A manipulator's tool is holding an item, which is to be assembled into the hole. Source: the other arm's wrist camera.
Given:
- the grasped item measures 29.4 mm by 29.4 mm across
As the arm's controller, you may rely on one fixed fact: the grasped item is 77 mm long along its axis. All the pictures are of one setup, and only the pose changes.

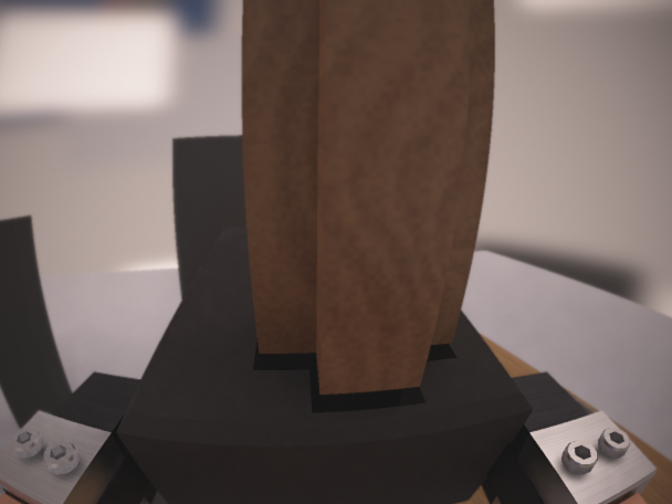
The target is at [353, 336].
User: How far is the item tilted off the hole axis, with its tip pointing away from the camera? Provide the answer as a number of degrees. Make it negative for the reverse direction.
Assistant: 0
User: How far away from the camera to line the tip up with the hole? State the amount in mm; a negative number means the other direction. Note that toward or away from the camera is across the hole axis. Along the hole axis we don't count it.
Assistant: 0.0
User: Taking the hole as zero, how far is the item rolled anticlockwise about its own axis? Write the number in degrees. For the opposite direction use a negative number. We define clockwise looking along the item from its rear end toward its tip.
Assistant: 0
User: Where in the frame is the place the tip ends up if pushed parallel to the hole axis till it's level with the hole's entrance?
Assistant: [353, 336]
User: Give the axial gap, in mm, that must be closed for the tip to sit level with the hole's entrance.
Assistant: 2.3 mm

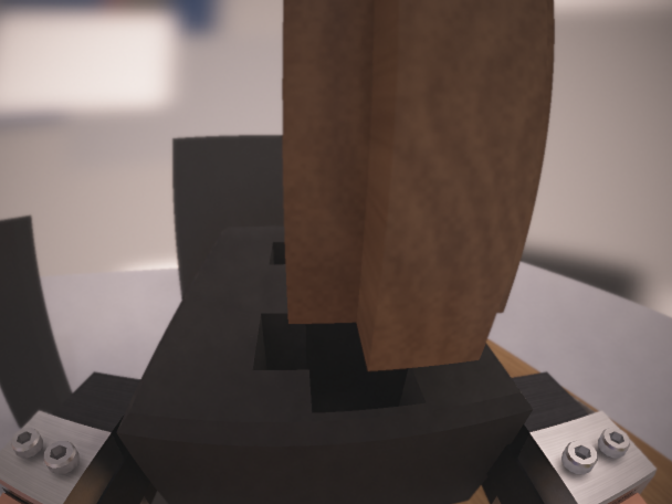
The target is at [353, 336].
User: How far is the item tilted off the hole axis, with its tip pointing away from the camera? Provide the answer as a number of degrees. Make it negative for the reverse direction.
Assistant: 3
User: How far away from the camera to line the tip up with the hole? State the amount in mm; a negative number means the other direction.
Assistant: 2.7
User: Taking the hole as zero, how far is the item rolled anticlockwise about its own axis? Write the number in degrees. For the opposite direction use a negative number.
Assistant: -1
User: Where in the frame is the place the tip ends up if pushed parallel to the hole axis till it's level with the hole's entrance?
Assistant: [385, 350]
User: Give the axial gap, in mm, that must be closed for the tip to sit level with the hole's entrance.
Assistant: 10.6 mm

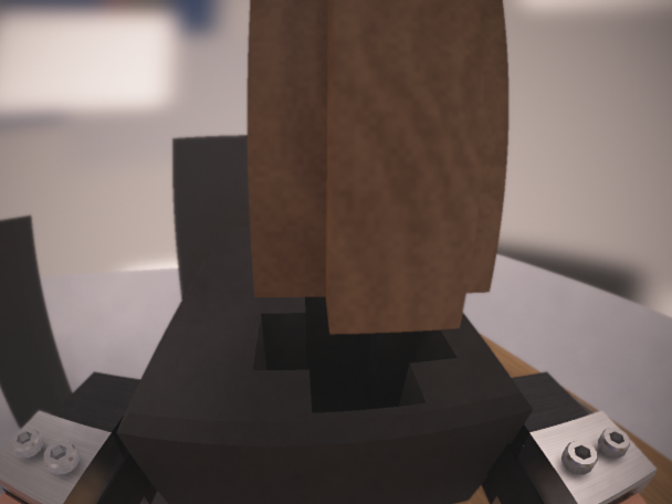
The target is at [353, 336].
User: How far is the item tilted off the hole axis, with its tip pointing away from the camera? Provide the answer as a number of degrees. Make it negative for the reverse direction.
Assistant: -6
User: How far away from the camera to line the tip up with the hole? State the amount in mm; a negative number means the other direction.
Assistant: 3.8
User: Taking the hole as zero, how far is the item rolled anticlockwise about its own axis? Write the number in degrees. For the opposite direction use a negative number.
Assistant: -2
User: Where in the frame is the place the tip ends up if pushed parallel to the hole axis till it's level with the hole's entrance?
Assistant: [363, 351]
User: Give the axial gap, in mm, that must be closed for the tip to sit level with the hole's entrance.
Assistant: 13.3 mm

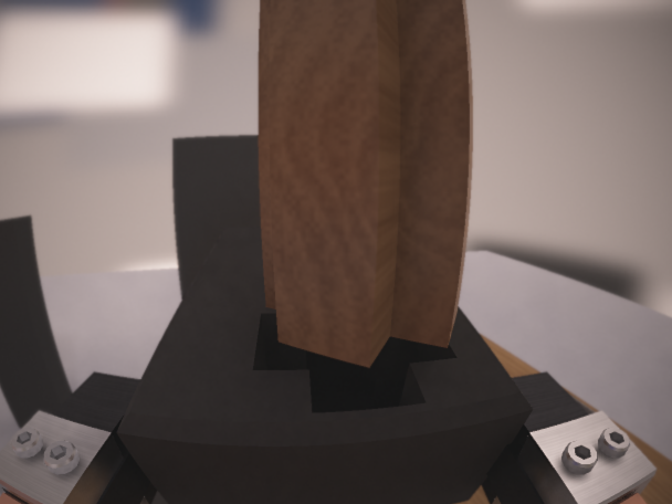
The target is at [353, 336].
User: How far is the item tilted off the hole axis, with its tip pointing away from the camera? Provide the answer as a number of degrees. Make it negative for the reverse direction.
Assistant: -7
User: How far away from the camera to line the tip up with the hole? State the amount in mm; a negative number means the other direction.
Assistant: -1.5
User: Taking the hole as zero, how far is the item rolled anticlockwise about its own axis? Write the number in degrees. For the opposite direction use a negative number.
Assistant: -32
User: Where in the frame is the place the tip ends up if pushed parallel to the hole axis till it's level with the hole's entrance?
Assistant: [361, 331]
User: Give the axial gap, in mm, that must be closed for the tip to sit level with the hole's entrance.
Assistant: 4.4 mm

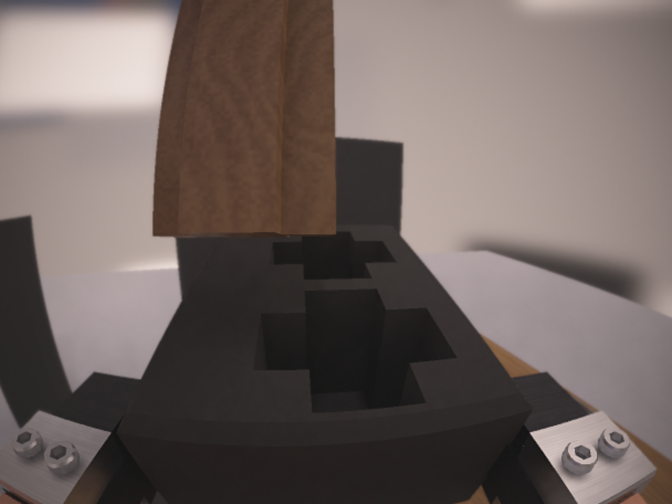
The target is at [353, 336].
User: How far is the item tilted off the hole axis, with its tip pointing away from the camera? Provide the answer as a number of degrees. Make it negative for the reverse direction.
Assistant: -21
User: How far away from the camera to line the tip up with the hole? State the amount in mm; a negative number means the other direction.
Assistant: -10.0
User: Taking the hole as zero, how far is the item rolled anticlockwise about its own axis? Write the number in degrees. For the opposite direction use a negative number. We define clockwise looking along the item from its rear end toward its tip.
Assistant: -2
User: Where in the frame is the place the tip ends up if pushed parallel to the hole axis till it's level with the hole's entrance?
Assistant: [253, 306]
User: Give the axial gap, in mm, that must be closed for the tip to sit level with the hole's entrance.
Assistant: 14.3 mm

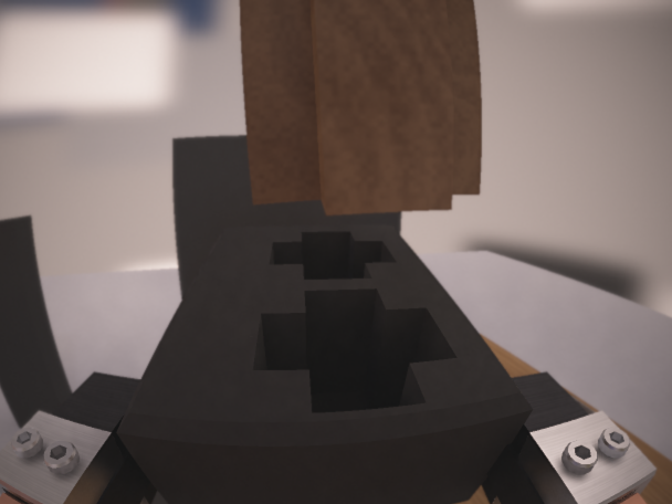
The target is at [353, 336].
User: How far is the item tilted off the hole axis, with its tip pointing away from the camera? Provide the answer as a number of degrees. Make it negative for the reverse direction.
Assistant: -2
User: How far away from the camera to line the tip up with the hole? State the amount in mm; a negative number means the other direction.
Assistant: -2.1
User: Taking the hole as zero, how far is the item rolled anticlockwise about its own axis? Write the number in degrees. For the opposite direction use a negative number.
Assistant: -1
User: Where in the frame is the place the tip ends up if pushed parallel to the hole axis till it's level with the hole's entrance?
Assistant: [354, 328]
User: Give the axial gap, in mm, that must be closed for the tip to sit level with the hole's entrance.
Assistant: 23.9 mm

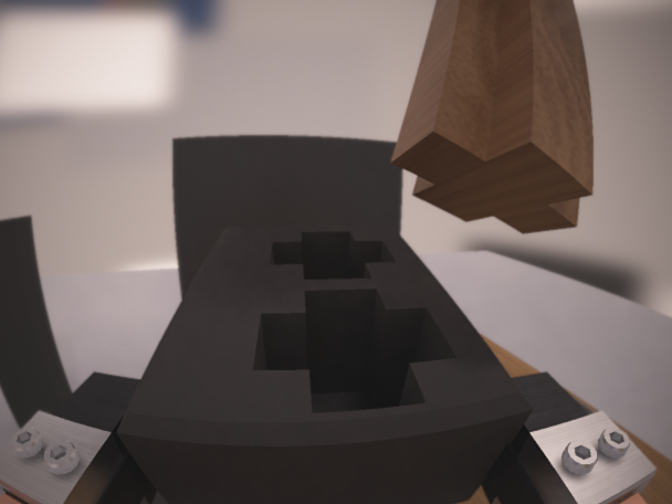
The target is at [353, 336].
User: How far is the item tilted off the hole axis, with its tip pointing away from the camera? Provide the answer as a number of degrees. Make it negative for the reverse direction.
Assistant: -34
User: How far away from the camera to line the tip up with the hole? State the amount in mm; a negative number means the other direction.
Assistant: -7.9
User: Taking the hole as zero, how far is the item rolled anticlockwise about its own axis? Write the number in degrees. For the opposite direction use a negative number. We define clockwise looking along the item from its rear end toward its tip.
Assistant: 3
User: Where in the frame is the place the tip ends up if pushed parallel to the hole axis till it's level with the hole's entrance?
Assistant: [461, 328]
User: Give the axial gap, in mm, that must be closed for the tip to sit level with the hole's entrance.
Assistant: 24.6 mm

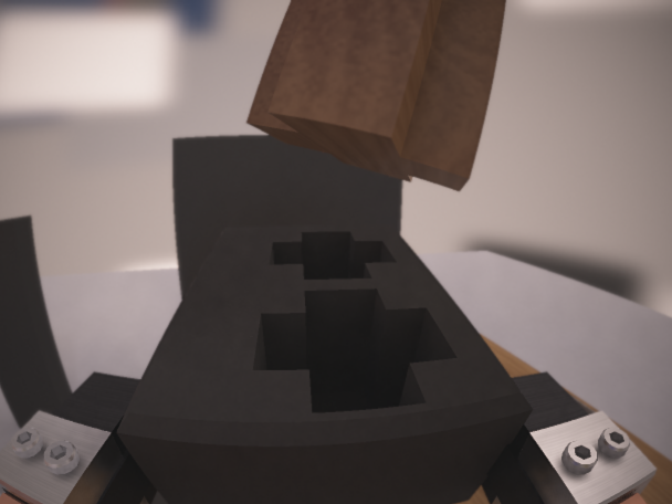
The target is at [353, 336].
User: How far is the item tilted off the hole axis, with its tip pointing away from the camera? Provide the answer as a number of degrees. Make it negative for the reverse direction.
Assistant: -14
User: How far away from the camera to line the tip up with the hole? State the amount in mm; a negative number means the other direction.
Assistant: -1.9
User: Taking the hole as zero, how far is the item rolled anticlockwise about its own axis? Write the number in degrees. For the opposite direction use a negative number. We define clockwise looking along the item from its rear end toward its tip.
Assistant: -26
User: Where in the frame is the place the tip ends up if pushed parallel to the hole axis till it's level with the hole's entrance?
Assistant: [349, 329]
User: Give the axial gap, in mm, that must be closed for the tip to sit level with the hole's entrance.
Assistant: 28.7 mm
